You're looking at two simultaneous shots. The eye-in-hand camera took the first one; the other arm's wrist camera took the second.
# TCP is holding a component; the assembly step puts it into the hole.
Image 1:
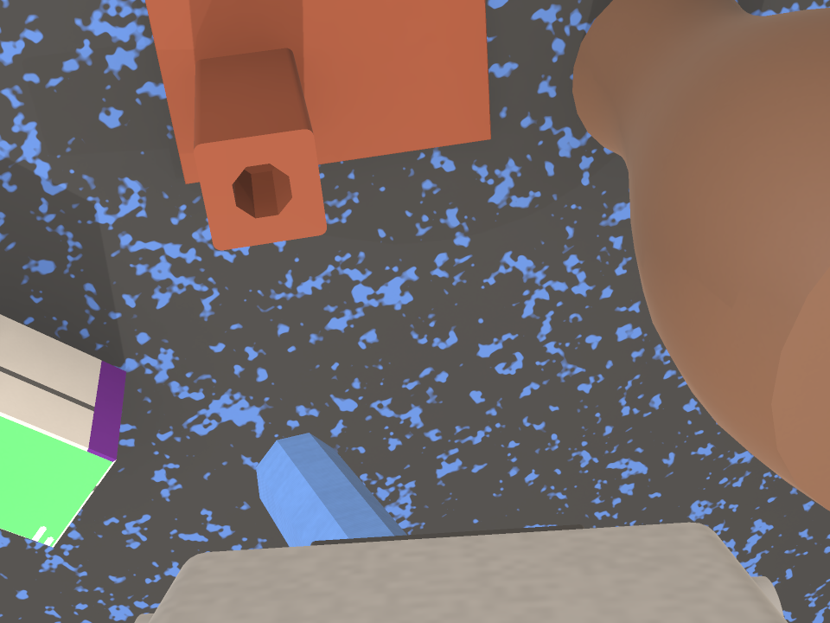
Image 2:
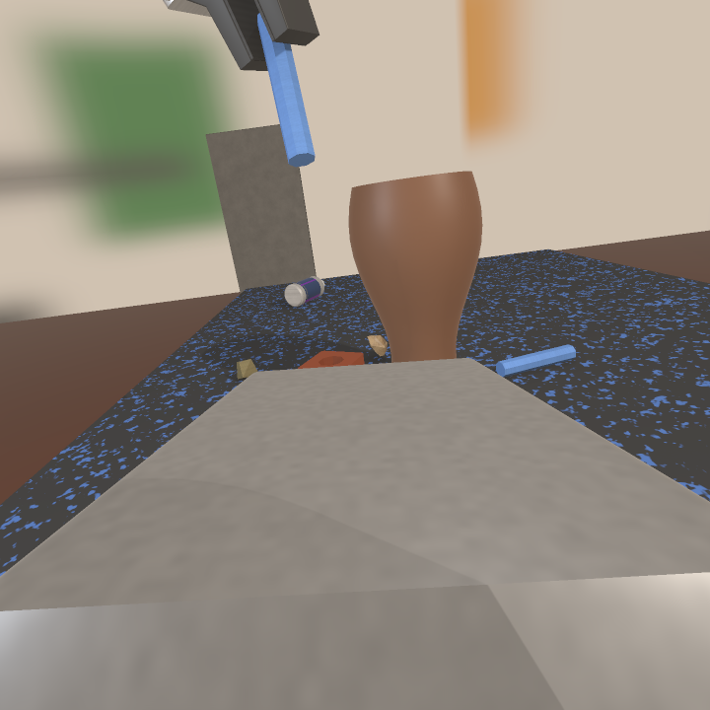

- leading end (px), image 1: (297, 473)
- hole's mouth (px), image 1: (262, 191)
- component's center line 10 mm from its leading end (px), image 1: (321, 507)
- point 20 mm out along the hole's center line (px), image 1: (268, 238)
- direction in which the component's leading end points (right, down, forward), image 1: [-0.39, -0.25, 0.89]
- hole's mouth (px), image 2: (331, 360)
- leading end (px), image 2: (301, 160)
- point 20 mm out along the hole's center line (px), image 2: (324, 318)
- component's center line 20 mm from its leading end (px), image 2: (290, 109)
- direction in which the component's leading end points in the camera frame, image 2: [0.22, 0.98, 0.00]
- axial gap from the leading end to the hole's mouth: 83 mm
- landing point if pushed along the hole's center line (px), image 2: (332, 360)
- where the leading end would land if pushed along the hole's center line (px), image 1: (263, 194)
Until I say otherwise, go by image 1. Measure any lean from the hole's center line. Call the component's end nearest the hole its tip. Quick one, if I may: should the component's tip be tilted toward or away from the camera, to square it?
Toward
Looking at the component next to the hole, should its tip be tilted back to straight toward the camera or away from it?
Its tip should be tilted back toward the camera.
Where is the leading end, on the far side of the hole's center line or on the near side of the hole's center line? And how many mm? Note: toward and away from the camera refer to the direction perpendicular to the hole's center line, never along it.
1 mm to the far side
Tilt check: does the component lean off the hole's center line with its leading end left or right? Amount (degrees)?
13° left
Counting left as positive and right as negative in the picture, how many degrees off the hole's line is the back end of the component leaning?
-13°
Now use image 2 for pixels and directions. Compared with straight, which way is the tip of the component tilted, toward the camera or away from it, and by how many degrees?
Toward the camera, 19°
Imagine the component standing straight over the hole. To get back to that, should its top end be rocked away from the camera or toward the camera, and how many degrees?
Toward the camera, 19 degrees.
